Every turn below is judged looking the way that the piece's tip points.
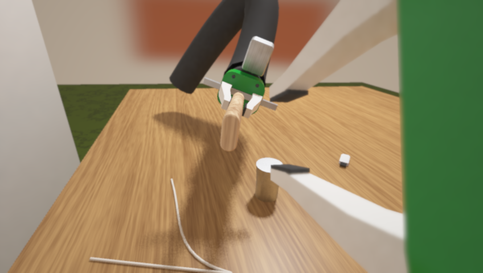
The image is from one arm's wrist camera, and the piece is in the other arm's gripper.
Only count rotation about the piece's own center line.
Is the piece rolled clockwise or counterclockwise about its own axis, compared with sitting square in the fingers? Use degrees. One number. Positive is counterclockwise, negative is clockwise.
-14
